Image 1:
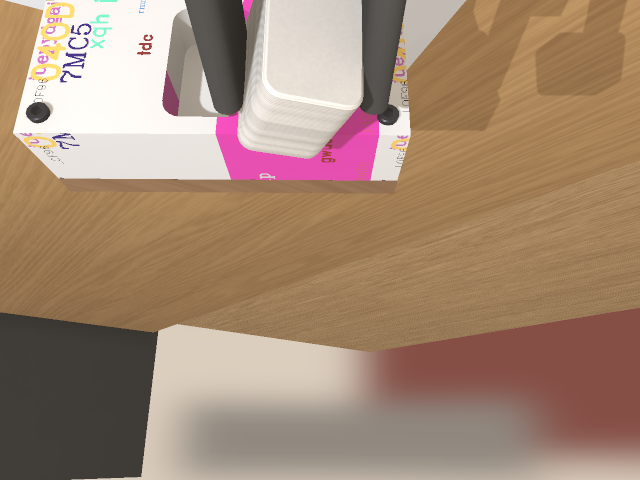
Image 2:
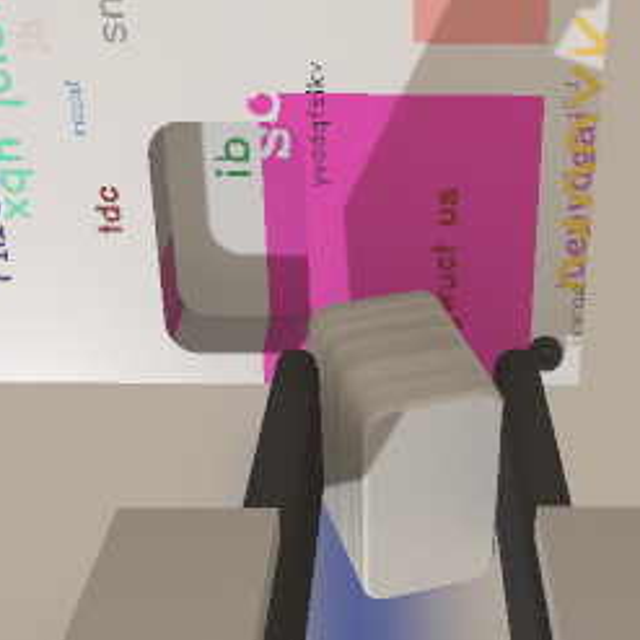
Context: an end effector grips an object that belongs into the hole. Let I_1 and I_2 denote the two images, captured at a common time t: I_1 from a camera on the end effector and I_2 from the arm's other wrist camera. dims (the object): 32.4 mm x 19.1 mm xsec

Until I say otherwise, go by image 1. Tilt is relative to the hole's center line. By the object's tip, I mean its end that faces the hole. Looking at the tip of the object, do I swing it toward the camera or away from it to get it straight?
Toward

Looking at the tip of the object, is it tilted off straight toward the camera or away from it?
Away

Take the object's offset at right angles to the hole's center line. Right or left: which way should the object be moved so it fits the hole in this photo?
left

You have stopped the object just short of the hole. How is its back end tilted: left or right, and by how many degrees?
Right, 16°

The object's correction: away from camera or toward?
Away from the camera.
